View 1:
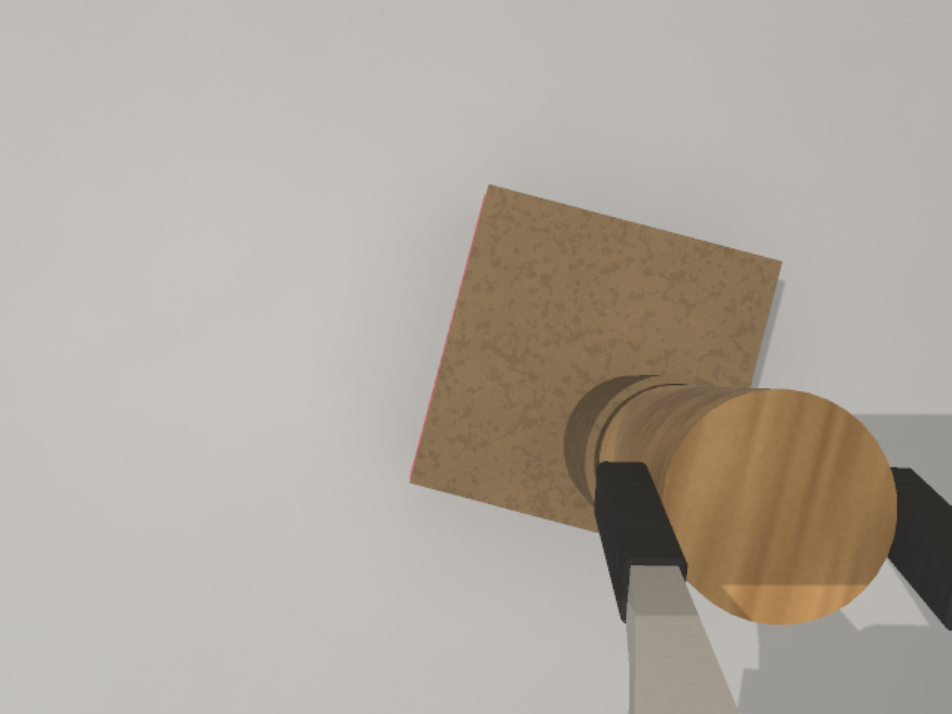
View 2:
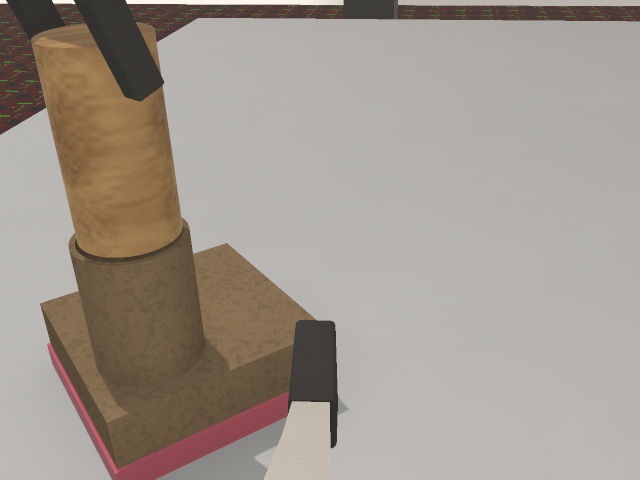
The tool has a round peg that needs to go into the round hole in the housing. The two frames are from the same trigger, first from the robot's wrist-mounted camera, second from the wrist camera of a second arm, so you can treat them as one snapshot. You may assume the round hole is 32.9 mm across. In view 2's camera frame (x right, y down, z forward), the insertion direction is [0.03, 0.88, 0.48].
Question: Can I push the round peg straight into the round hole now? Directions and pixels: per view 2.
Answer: Yes. It's lined up and straight, so guide it straight in.
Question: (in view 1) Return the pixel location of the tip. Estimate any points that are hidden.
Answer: (677, 462)
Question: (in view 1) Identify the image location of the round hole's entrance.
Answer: (673, 463)
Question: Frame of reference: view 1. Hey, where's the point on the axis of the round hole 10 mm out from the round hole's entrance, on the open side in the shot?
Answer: (685, 468)
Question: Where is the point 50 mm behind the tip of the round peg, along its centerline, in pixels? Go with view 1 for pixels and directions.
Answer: (755, 496)
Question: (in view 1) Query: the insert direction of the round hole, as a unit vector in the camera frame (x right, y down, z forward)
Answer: [0.00, 0.02, 1.00]
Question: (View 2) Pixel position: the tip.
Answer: (130, 231)
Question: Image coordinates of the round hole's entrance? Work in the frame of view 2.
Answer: (129, 235)
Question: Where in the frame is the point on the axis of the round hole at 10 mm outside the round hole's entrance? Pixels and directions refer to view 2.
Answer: (124, 206)
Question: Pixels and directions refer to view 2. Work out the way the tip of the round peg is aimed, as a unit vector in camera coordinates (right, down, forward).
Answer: [0.03, 0.88, 0.48]
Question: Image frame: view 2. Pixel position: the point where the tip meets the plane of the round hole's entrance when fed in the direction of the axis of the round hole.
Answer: (131, 235)
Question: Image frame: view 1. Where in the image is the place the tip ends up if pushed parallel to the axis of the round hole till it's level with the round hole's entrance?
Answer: (675, 462)
